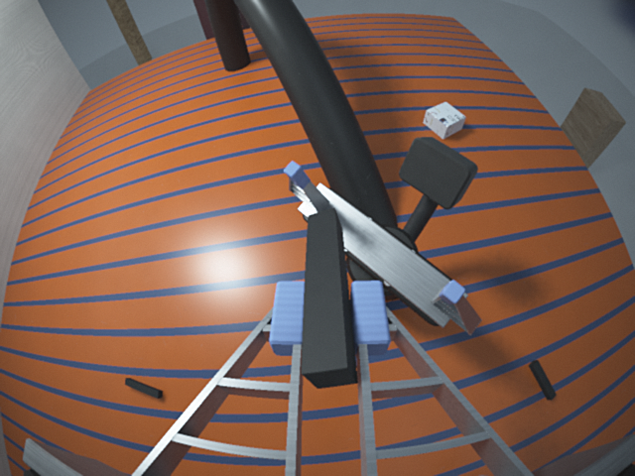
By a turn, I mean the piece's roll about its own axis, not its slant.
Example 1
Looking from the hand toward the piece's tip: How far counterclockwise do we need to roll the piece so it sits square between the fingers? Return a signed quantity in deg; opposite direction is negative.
-17
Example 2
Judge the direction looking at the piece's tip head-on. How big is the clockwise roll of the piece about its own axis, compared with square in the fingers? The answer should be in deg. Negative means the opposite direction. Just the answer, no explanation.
17
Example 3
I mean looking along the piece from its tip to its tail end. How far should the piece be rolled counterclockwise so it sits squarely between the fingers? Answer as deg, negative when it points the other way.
17
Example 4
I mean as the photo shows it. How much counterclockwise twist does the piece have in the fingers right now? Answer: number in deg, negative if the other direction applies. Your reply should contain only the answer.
17
